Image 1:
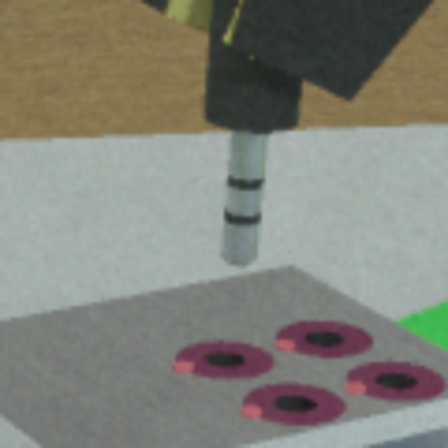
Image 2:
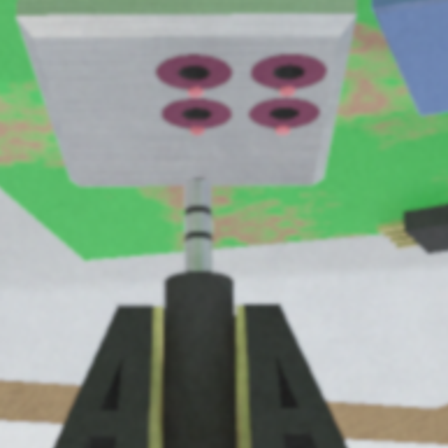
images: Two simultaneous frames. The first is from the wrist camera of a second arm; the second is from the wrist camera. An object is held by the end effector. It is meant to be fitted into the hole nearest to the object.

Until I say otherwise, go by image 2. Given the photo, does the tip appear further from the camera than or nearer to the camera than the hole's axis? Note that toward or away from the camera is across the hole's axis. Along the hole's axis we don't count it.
Nearer
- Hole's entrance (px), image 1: (225, 360)
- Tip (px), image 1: (238, 261)
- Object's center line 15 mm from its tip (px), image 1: (251, 108)
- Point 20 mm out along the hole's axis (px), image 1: (235, 162)
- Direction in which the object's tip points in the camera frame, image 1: [-0.07, 0.88, 0.46]
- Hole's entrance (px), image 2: (196, 114)
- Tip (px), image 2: (198, 180)
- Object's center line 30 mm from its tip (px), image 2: (199, 409)
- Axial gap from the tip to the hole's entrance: 10.1 mm
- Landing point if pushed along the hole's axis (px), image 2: (198, 111)
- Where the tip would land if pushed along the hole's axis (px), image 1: (233, 359)

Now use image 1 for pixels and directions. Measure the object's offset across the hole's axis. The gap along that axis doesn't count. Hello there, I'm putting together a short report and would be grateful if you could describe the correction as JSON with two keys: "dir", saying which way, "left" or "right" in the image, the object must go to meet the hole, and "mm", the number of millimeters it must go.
{"dir": "left", "mm": 0.8}
